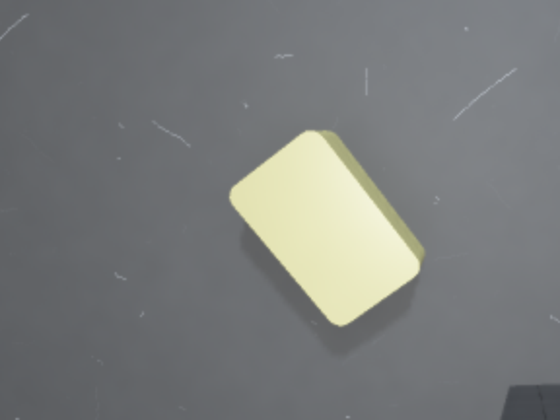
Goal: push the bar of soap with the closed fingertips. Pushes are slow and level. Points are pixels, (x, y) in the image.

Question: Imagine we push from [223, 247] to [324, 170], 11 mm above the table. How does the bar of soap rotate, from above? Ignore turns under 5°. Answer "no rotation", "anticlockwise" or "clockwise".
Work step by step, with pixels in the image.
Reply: In the image, it goes mostly right.
The center of mass is at [333, 227].
The push's line passes above the center of mass.
Pushing right, above the center of mass, turns it clockwise.
Answer: clockwise
